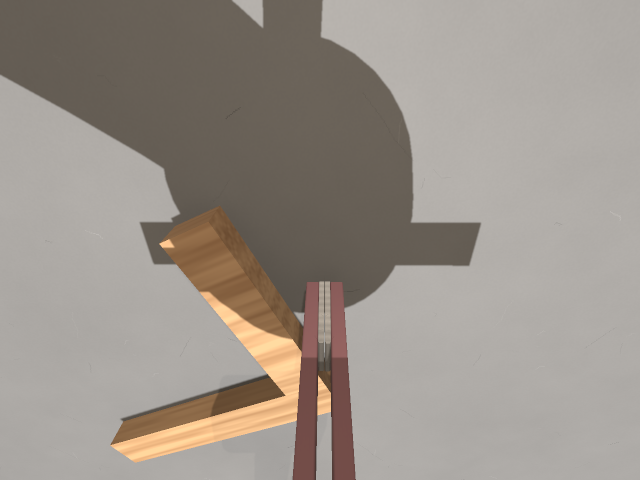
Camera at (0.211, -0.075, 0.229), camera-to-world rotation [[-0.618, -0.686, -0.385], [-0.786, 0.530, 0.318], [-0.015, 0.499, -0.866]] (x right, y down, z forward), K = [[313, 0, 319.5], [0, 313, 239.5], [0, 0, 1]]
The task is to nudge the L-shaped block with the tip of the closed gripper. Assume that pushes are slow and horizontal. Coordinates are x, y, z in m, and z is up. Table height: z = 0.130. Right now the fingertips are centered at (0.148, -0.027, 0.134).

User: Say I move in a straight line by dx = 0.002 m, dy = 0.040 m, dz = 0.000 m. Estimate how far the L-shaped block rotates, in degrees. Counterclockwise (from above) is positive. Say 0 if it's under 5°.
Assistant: 7

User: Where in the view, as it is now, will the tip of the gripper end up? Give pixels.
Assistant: (248, 336)

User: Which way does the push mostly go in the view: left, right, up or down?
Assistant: left
